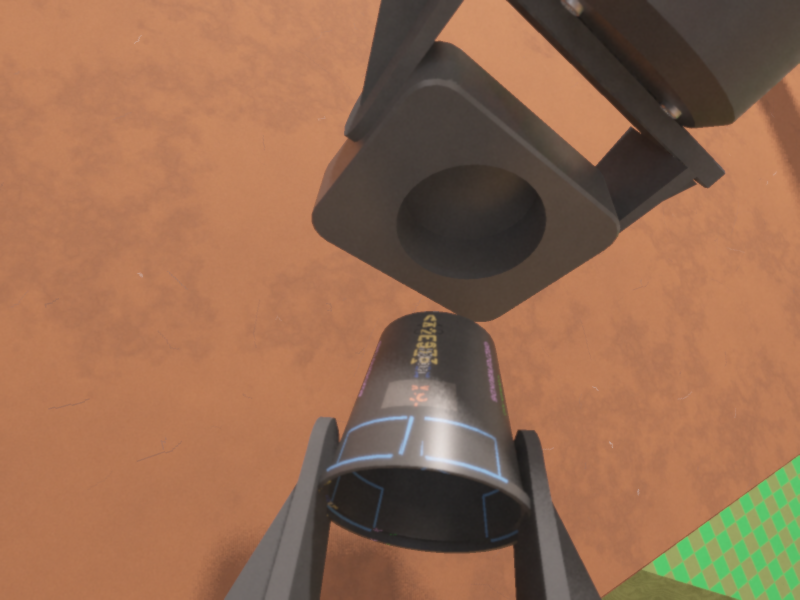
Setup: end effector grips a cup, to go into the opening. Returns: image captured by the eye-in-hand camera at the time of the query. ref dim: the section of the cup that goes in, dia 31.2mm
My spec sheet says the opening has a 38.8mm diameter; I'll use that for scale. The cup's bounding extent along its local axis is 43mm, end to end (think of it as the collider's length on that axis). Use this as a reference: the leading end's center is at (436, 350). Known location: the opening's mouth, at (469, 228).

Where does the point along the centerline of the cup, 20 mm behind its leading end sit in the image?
(430, 416)
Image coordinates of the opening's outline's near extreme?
(472, 164)
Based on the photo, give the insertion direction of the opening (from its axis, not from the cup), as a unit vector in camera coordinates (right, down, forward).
[0.08, -0.76, 0.65]
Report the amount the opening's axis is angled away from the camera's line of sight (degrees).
41
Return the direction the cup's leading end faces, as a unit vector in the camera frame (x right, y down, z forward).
[0.13, -0.71, 0.69]
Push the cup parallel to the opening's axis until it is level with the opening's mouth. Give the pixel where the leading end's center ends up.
(438, 285)
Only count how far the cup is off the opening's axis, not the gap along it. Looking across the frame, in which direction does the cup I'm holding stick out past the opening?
To the left.
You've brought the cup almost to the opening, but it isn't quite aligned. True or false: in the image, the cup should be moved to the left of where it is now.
False
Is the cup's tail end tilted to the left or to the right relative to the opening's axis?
Left
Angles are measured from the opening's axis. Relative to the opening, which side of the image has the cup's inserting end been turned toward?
Right
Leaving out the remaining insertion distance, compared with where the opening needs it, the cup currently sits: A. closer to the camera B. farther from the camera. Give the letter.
B
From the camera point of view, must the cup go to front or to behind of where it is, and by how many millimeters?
To front, 22 mm
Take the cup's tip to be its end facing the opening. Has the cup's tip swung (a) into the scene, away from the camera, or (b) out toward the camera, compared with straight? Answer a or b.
a
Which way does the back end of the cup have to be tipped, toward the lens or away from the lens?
Away from the lens
